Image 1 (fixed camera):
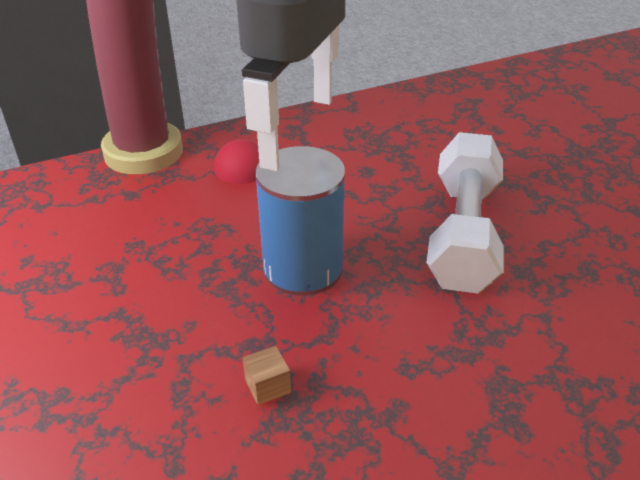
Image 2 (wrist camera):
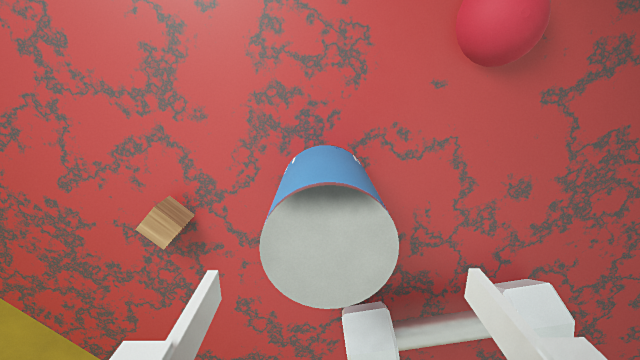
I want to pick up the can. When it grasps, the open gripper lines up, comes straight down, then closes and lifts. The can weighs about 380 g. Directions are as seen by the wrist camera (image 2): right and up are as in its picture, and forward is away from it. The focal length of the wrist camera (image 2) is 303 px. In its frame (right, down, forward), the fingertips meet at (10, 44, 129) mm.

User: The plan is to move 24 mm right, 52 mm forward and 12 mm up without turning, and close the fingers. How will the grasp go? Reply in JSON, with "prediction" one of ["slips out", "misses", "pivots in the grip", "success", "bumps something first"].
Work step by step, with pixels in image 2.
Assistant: Open fingertips: (288, 235) and (464, 233)
Their height above the table: 90 mm
Way in: a finger hits the can at (276, 241).
Answer: {"prediction": "bumps something first"}

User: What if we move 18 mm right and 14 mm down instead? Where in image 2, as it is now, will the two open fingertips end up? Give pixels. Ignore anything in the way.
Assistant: (261, 317) and (507, 315)

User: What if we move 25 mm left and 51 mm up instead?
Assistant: (160, 164) and (407, 162)

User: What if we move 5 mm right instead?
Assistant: (231, 284) and (477, 282)

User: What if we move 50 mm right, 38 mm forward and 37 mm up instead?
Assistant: (333, 194) and (523, 192)
